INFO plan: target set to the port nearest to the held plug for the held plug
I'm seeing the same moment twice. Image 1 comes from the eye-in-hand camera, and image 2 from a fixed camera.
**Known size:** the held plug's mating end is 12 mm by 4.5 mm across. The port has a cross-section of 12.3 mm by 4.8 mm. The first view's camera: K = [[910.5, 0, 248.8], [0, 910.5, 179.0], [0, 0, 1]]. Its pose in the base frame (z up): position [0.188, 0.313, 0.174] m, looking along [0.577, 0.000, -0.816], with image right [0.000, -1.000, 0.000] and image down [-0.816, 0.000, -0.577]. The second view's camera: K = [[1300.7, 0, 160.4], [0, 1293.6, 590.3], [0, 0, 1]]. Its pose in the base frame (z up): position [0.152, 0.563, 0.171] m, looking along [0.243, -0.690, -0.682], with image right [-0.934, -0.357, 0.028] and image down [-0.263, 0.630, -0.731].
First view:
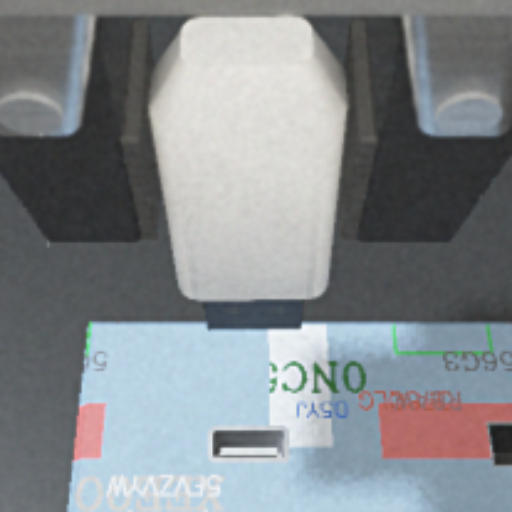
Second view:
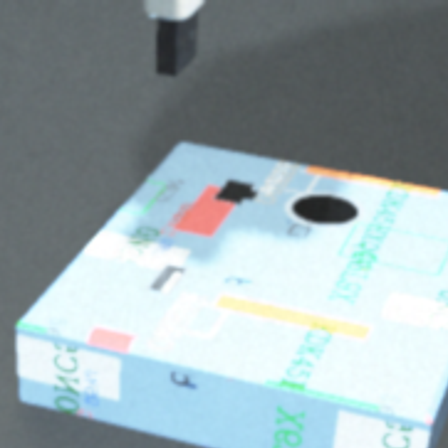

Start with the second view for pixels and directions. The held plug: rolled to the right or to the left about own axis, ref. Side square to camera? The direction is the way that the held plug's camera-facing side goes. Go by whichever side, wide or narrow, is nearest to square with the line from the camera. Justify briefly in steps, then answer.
Across its bottom, its midline runs from [165, 63] to [186, 67]
Square to the camera, that would run from [165, 65] to [187, 65]
So it's rolled about 20° to the left
Answer: Left
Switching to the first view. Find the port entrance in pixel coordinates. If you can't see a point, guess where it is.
[248, 444]
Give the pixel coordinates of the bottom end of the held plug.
[254, 315]
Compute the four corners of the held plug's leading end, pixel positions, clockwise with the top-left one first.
[207, 299], [300, 299], [301, 330], [207, 331]
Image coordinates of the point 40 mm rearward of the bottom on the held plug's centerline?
[248, 117]
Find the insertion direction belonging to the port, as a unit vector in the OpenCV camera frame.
[0.00, 0.58, 0.82]
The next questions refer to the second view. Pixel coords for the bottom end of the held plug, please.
[176, 65]
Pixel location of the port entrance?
[167, 278]
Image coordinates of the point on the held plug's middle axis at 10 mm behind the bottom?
[177, 14]
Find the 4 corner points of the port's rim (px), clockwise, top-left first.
[167, 264], [186, 268], [168, 293], [148, 289]
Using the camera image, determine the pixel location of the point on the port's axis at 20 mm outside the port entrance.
[170, 196]
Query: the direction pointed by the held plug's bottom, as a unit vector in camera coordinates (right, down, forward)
[-0.02, 0.72, 0.69]
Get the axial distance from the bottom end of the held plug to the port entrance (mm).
48.2 mm
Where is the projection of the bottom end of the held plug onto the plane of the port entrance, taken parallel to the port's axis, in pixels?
[168, 277]
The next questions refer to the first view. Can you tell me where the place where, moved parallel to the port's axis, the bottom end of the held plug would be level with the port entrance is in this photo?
[253, 443]
